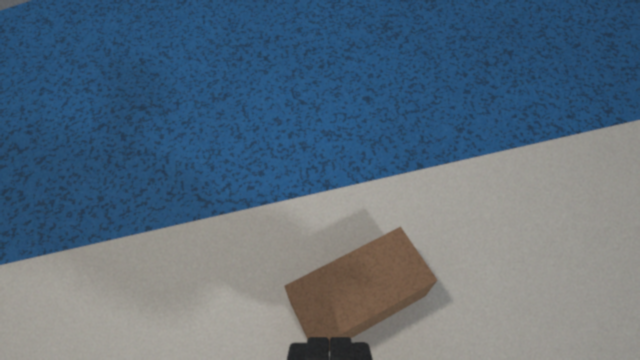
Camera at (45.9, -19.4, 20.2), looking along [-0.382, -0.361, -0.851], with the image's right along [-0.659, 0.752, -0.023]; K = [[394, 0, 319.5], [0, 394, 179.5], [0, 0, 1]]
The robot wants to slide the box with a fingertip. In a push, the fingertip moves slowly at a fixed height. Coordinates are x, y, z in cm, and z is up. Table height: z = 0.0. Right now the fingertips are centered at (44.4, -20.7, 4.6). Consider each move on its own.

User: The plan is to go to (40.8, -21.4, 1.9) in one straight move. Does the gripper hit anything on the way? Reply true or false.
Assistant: true

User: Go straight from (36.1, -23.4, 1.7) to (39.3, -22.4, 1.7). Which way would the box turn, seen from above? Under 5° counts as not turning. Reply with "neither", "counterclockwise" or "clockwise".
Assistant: clockwise

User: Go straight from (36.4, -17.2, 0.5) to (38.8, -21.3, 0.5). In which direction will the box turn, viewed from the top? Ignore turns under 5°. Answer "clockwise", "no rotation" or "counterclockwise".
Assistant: counterclockwise

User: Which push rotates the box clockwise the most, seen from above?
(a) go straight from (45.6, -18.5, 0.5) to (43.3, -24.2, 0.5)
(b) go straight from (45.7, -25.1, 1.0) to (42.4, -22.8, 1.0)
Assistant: (a)

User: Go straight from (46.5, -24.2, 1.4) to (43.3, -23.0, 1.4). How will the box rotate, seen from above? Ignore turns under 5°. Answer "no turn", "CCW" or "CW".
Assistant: no turn

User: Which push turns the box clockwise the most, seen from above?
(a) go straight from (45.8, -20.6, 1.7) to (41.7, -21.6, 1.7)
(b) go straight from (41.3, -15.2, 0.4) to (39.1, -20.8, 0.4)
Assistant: (a)
